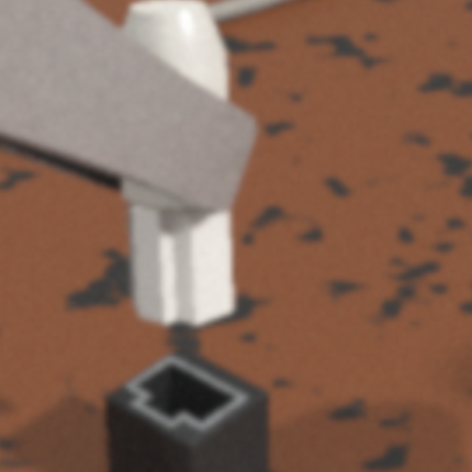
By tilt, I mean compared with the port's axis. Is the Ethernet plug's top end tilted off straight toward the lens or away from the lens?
Away from the lens, 17 degrees.

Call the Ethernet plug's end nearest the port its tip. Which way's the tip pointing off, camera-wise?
Toward the camera.
